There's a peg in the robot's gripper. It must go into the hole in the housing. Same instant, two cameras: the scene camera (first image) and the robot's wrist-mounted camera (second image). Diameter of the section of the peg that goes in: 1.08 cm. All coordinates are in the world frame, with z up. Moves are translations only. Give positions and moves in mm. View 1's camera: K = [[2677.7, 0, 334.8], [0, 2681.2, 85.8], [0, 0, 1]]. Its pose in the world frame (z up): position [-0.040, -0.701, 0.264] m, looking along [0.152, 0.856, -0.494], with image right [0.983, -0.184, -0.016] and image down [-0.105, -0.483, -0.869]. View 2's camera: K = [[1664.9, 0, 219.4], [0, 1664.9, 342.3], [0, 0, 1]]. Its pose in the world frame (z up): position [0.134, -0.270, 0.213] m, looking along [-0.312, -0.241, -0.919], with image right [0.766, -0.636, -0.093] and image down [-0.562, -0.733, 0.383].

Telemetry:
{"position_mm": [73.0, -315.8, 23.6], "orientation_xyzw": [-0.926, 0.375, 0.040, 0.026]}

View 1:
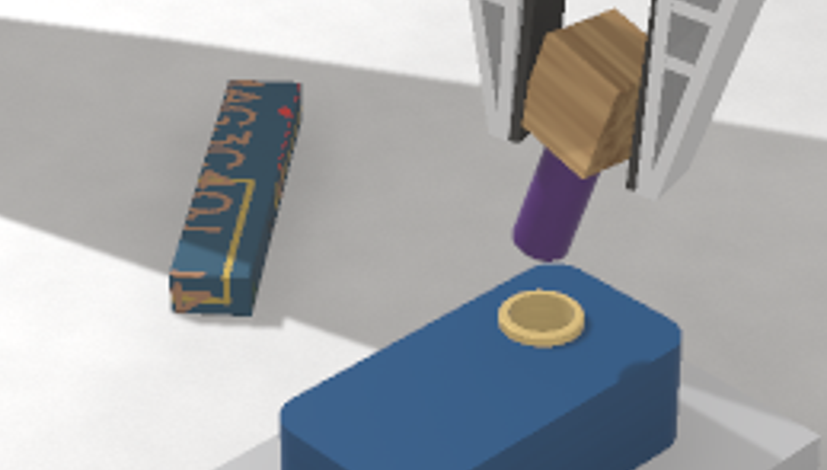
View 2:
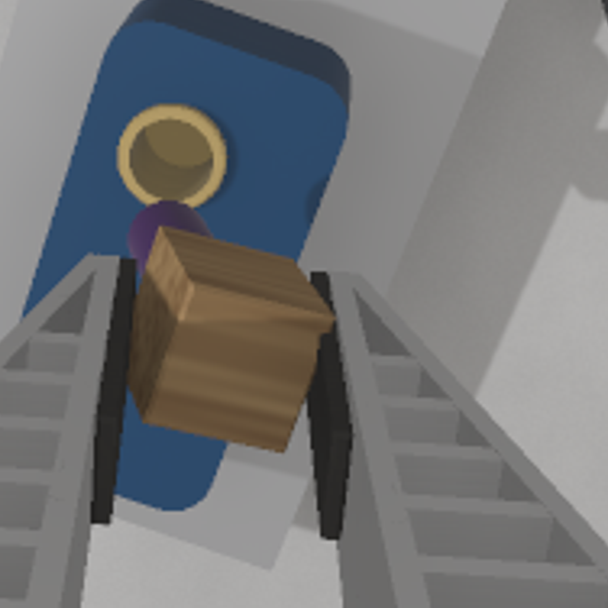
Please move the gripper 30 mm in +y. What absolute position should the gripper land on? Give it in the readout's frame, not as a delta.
[73.0, -285.8, 23.6]
